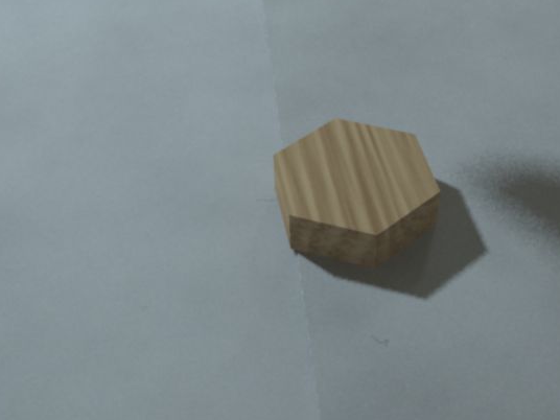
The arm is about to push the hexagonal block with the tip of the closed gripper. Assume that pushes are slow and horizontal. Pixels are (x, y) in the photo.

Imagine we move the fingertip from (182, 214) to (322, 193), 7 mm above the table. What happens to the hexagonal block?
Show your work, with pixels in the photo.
In the photo, it goes mostly right.
The center of mass is at (354, 189).
The push's line passes through the center of mass.
Pushing right, through the center of mass, slides it with almost no turn.
Answer: It slides along with almost no turn.
